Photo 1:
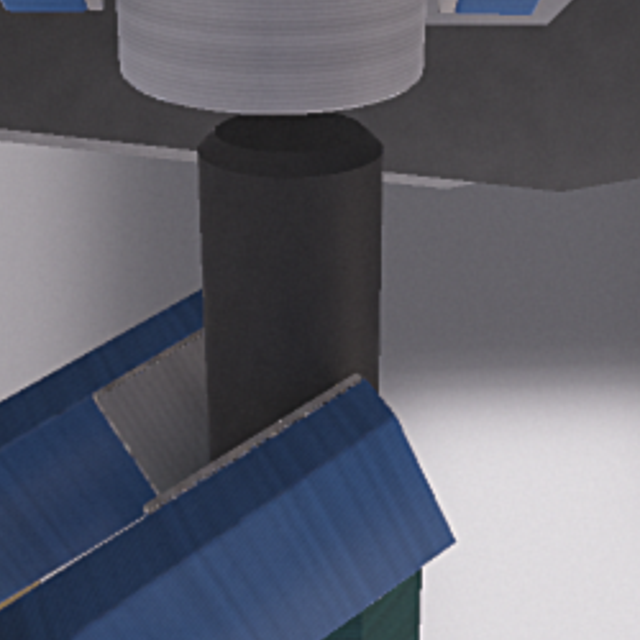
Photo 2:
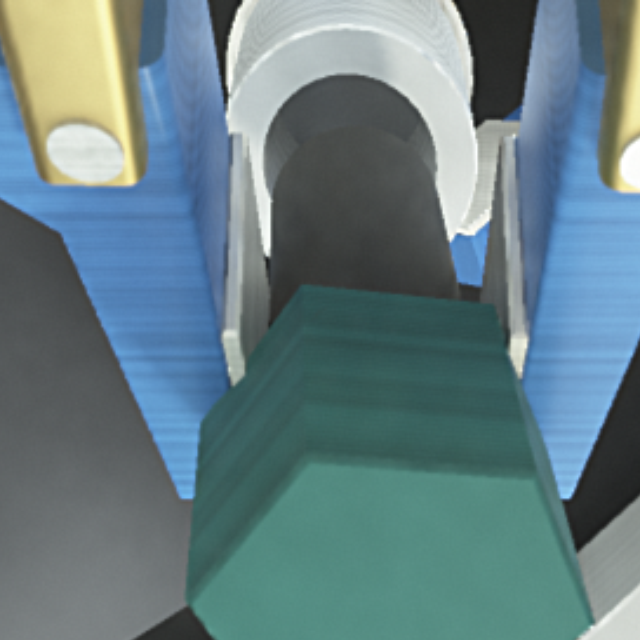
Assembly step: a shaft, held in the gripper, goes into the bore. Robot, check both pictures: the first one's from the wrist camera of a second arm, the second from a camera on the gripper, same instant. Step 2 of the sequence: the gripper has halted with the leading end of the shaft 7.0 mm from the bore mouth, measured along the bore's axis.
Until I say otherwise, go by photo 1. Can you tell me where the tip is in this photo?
(290, 129)
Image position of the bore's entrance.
(272, 68)
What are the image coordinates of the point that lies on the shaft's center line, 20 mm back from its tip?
(291, 296)
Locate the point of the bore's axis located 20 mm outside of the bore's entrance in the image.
(272, 239)
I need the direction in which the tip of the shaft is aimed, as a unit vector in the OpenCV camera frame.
[0.00, -0.93, -0.37]
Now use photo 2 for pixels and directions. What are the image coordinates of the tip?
(355, 208)
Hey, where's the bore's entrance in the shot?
(350, 168)
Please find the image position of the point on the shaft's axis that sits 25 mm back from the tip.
(365, 309)
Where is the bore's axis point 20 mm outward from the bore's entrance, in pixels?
(350, 241)
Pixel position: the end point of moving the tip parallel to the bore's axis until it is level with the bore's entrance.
(355, 184)
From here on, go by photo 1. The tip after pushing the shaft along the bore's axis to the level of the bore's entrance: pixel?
(290, 67)
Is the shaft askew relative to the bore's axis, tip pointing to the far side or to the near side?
far side
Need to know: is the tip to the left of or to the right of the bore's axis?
right
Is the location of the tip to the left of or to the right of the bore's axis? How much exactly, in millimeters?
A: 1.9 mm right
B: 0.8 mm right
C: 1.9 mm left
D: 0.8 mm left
A
